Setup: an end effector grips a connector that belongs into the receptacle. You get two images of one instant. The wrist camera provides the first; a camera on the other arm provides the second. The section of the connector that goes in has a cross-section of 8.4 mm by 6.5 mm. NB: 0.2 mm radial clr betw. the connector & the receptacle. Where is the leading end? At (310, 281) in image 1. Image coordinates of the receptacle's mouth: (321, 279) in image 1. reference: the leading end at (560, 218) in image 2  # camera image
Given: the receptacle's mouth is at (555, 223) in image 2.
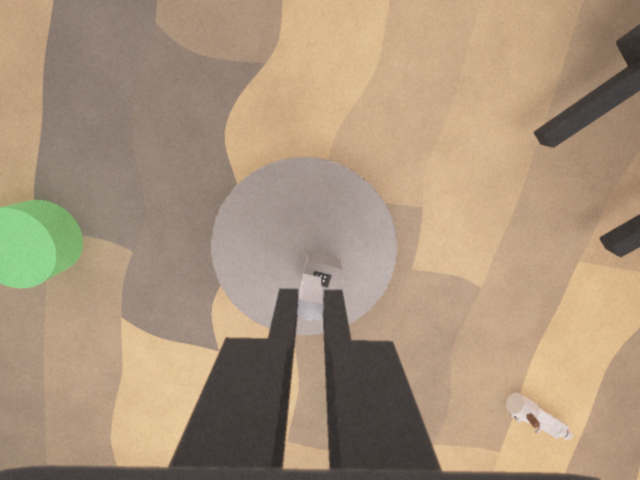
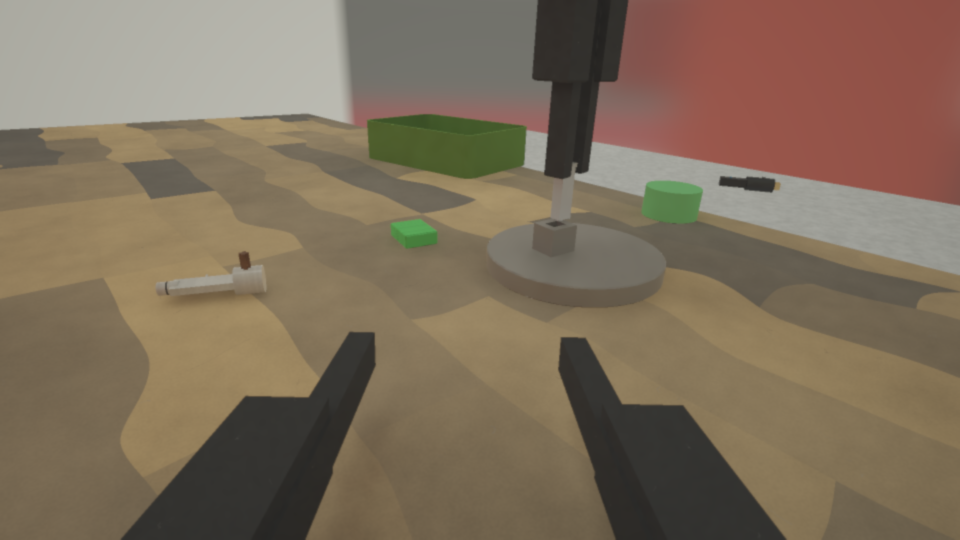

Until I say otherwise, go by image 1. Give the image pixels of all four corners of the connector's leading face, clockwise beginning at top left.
(303, 273), (320, 277), (317, 289), (300, 285)
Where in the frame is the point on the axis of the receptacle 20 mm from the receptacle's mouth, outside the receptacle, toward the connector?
(322, 296)
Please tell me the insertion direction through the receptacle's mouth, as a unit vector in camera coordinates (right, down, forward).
[-0.02, -0.27, 0.96]
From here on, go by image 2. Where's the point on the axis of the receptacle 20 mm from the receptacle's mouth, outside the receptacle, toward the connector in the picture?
(559, 186)
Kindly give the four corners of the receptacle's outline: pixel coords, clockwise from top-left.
(544, 223), (557, 220), (566, 224), (554, 227)
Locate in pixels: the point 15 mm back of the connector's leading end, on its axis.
(562, 190)
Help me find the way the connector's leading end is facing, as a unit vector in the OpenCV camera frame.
[-0.03, 0.91, 0.40]
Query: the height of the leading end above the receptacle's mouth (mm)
1.8
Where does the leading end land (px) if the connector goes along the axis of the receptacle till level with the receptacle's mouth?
(559, 221)
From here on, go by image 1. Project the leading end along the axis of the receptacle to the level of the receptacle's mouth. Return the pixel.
(310, 280)
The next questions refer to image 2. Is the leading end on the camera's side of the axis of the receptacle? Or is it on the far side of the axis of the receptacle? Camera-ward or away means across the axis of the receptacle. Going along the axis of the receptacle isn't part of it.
far side
